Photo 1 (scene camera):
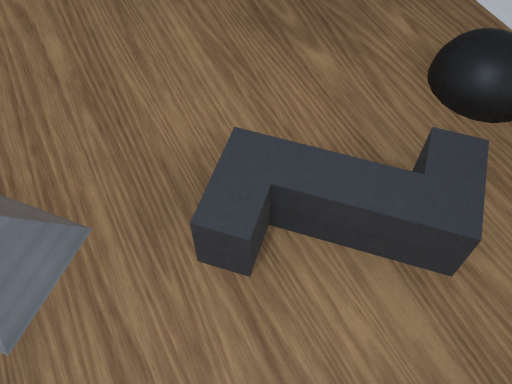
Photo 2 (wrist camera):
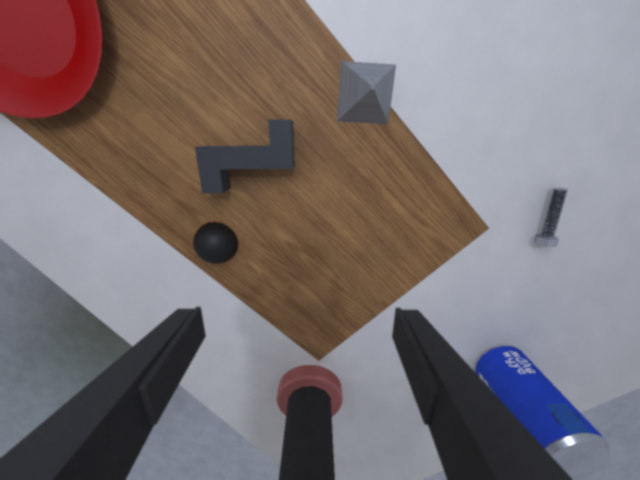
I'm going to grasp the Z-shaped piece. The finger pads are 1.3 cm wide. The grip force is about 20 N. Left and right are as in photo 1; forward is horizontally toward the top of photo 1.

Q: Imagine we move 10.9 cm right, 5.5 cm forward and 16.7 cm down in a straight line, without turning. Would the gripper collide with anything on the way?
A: No.
